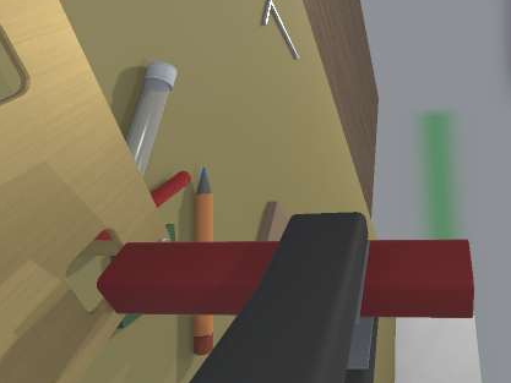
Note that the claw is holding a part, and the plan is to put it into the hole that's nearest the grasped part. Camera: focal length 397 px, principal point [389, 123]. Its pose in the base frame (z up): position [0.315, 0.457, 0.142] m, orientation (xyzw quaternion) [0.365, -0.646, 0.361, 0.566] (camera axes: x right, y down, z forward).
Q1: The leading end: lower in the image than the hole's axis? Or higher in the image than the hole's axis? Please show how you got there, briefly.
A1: Leading end at [123, 277], hole at [101, 270]
Gap along the axis ≈ 2.5 mm
Pushed straight in, it lands at [115, 277]
Its miss has a component of 7.9 px toward the bottom of the picture
Scale that way ≈ 3.9 px/mm
Offset = 7.9 / 3.9 = 2.0 mm
Answer: Lower
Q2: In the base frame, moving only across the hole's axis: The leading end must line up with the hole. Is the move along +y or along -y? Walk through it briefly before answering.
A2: Move toward the bottom of the picture ≈ -2.0 mm, along [-0.67, 0.75, 0.00]
Move to the far side ≈ -5.6 mm, along [-0.75, -0.67, 0.00]
y: -2.0 × 0.75 + -5.6 × -0.67 = 2.3 mm
Answer: +y
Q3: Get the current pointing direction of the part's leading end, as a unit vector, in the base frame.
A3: [0.01, -0.01, -1.00]
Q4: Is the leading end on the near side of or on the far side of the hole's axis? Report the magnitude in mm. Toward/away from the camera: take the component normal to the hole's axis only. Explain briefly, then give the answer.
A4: Leading end at [123, 277], hole at [101, 270]
Gap along the axis ≈ 2.5 mm
Pushed straight in, it lands at [115, 277]
Its miss has a component of 15.4 px to the far side
Scale that way ≈ 2.76 px/mm
Offset = 15.4 / 2.76 = 5.6 mm
Answer: Far side, 5.6 mm
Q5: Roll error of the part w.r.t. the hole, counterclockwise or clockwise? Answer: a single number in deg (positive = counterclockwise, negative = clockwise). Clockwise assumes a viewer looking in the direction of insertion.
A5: +5
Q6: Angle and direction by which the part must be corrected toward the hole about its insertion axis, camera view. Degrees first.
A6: 5° clockwise
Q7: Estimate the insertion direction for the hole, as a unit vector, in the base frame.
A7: [0.00, 0.00, -1.00]
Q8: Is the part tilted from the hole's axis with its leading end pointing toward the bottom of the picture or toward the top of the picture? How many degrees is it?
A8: Up, 1°
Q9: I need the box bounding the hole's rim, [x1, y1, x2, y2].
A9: [62, 224, 134, 318]
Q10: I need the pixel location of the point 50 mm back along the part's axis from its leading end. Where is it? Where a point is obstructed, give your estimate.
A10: [293, 277]
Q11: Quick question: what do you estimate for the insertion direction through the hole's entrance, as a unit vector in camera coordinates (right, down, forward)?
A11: [-0.99, 0.05, 0.10]
